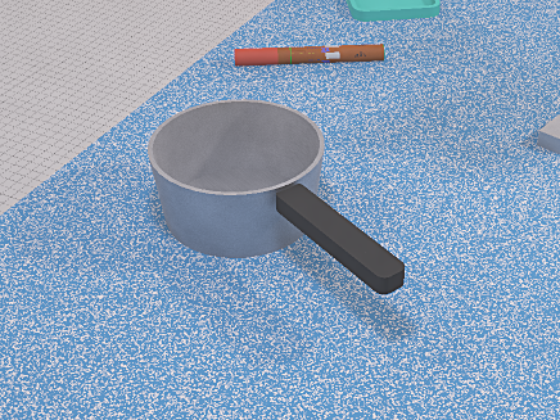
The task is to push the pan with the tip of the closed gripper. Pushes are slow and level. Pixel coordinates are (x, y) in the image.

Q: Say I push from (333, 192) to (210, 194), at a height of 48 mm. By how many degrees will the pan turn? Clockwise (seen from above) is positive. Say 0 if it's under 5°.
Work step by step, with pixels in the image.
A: In the image, it goes mostly left.
The center of mass is at (244, 190). Projected to the push's height, it's at (243, 164).
The push's line passes below the center of mass.
Pushing left, below the center of mass, turns it clockwise.
Answer: 44
